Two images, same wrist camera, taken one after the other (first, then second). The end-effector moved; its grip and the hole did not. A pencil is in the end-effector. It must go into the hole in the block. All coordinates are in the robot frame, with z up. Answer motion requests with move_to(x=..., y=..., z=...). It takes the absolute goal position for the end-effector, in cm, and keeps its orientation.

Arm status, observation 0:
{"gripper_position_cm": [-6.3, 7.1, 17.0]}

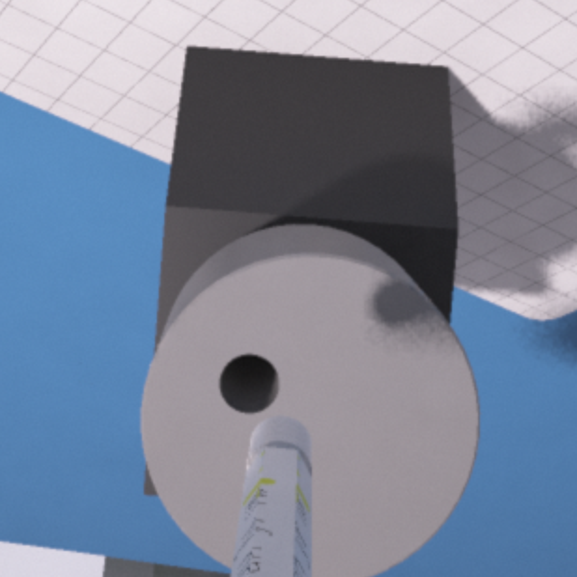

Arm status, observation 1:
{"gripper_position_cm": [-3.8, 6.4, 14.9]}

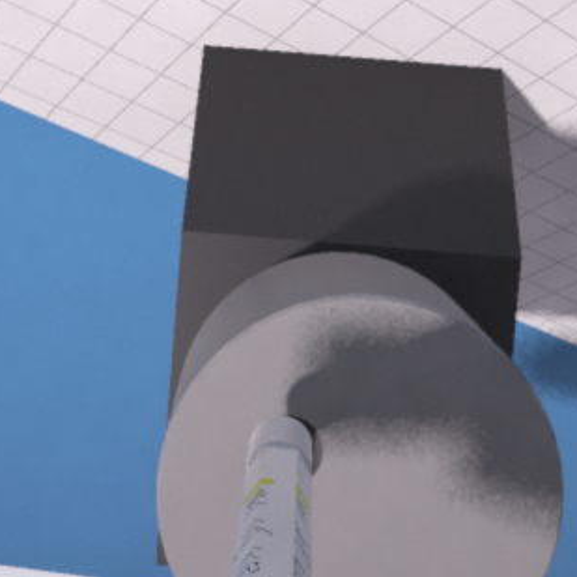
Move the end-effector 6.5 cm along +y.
move_to(x=-3.8, y=12.9, z=14.9)

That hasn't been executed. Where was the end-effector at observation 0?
[-6.3, 7.1, 17.0]
